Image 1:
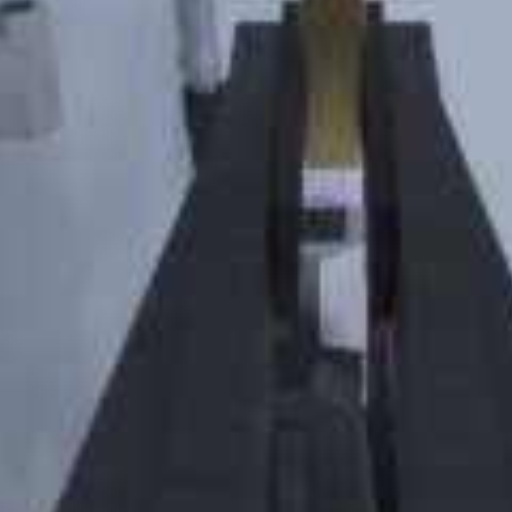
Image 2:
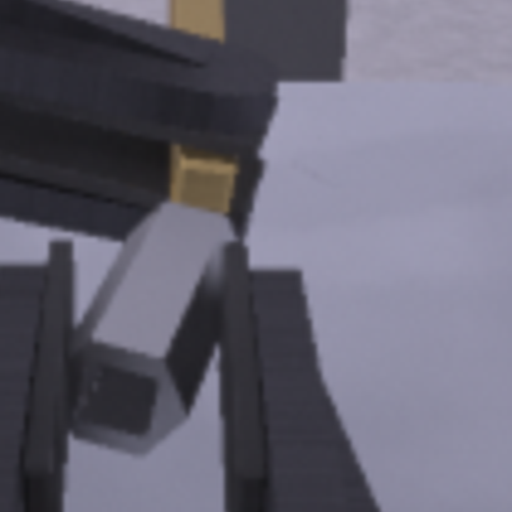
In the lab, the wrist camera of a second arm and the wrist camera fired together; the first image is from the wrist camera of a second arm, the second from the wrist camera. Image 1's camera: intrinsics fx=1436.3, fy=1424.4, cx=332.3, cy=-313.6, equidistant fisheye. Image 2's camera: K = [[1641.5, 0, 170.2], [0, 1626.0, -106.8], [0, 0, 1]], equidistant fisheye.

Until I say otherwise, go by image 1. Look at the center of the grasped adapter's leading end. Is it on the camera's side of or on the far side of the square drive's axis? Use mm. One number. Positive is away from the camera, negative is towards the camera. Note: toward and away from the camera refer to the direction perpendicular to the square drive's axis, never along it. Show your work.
Image 1: leading end at (319, 224), square drive at (332, 152)
Image 2: leading end at (187, 253), square drive at (203, 190)
Let g be the gap along the axis, d the offset away from image 1's camera, and s the offset to the right in image 1
s ≈ -1.6 mm
In image 1 it looks 8.7 mm out along the axis: 0.65 g - 0.76 d - 0.01 s = 8.7
In image 2 it looks -1.9 mm across the axis (right is positive): 0.98 d + 0.21 s = -1.9
Solving: g = 11.5 mm, d = -1.6 mm
=> -1.6
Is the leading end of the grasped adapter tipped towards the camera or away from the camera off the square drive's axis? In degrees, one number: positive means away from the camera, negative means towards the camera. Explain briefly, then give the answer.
Leading end at (319, 224)
10 mm back along its center line: (319, 287)
If it were straight, that would be at (319, 273)
The difference has a component of 15.2 px towards the camera
At about 6.47 px/mm, that's 15.2 / 6.47 = 2.3 mm
Its back end leans asin(2.3 / 10) = 13° that way, so its leading end points away from the camera
=> 13
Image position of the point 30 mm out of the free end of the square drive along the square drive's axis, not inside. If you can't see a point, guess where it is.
(332, 301)
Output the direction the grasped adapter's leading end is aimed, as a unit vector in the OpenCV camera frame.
[0.00, -0.96, -0.29]
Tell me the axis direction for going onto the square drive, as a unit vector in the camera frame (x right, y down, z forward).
[0.00, -0.86, -0.51]
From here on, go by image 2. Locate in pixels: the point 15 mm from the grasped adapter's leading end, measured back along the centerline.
(152, 326)
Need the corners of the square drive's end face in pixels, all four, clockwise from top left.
(183, 165), (231, 172), (223, 213), (175, 207)
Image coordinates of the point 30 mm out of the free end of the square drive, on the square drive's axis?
(210, 342)
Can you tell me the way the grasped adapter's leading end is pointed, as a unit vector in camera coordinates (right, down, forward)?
[0.23, -0.27, 0.94]
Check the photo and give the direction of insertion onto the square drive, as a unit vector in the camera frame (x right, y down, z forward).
[0.00, -0.31, 0.95]
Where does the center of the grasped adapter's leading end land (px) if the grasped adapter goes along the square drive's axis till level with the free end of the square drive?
(186, 200)
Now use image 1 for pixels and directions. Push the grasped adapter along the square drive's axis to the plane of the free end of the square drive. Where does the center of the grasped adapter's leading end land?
(318, 163)
